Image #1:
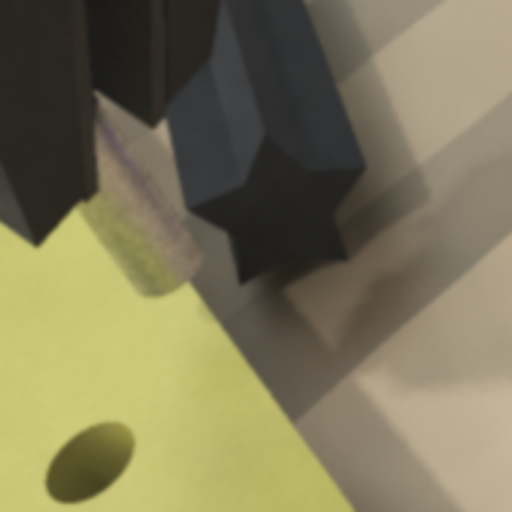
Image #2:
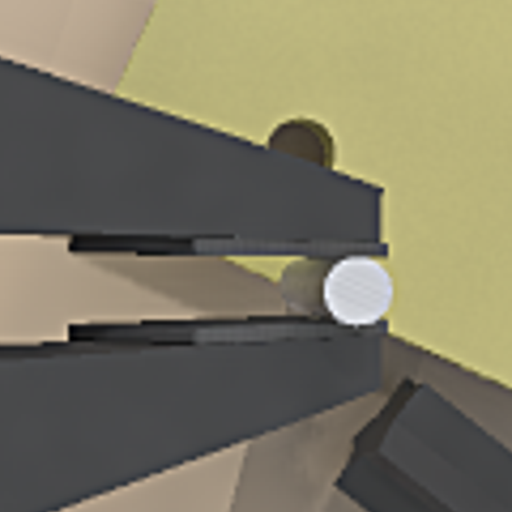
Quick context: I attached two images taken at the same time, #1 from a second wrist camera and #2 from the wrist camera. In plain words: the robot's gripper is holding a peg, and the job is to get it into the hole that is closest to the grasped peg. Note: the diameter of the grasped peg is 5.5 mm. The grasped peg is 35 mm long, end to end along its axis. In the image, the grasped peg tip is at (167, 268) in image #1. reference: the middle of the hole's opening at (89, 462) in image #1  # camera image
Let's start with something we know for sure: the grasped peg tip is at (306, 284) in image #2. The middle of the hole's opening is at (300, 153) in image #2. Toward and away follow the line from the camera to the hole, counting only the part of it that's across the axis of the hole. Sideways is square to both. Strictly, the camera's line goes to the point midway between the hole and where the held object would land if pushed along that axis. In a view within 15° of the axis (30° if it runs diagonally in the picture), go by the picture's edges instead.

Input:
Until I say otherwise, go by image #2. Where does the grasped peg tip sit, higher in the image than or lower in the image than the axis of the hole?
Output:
Lower
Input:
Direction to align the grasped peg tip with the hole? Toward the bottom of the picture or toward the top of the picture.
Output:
Up
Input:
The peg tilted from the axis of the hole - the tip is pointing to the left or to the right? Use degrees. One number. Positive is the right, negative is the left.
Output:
2.1
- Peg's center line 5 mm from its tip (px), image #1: (133, 220)
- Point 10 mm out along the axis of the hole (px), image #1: (12, 369)
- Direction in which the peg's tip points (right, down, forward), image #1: [0.47, 0.68, 0.56]
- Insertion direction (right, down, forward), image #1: [0.49, 0.69, 0.54]
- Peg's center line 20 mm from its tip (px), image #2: (333, 288)
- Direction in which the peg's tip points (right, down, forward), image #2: [-0.11, 0.00, 0.99]
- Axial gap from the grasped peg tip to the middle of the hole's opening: 5.9 mm
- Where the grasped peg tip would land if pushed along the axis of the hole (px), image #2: (298, 283)
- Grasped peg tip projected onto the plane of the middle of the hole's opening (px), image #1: (207, 323)
